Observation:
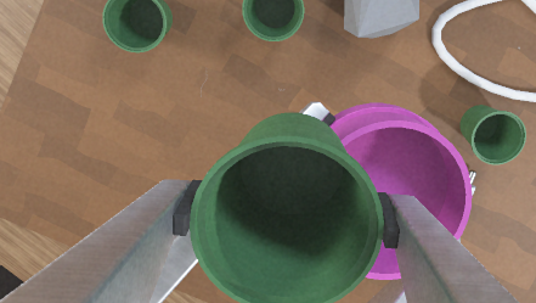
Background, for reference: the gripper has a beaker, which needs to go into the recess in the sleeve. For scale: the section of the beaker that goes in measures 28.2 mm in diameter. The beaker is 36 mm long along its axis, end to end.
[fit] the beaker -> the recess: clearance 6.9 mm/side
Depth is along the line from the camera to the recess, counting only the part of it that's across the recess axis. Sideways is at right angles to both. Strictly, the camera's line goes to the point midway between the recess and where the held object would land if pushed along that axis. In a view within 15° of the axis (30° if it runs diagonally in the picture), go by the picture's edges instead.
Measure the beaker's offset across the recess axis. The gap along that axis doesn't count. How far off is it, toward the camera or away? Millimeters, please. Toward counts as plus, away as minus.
+23.6 mm
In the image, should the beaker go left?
No
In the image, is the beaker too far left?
Yes
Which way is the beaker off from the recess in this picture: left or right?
left
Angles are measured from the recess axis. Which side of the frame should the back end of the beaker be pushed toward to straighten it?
Right
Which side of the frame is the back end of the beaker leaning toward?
Left
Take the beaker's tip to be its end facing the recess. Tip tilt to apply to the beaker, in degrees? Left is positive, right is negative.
+6°
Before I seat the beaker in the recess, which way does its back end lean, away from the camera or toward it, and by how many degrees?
Away from the camera, by 2 degrees.
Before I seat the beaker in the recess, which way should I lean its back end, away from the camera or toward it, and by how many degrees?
Toward the camera, by 2 degrees.
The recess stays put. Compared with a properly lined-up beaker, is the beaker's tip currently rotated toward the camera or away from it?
The tip is rotated 2° toward the camera.
